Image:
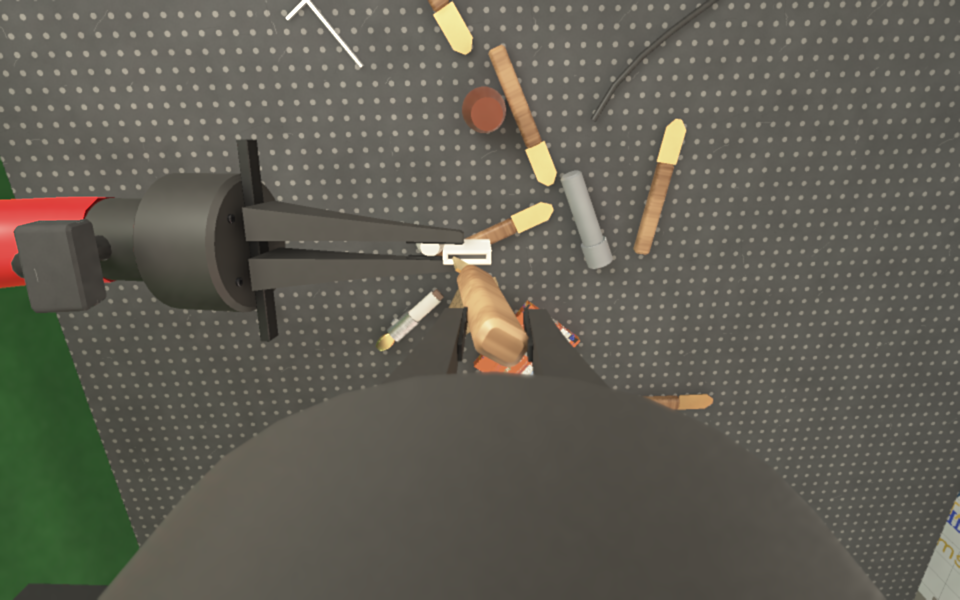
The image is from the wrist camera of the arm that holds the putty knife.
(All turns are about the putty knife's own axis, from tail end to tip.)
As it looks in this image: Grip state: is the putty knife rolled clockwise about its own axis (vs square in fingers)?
yes
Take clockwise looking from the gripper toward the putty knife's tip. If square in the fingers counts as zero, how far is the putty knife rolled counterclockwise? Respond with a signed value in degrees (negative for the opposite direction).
-31
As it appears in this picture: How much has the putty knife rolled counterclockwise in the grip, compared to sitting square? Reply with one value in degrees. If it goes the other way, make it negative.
-31
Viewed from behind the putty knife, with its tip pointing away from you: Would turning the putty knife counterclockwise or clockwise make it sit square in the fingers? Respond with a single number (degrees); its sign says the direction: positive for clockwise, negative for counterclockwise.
-31
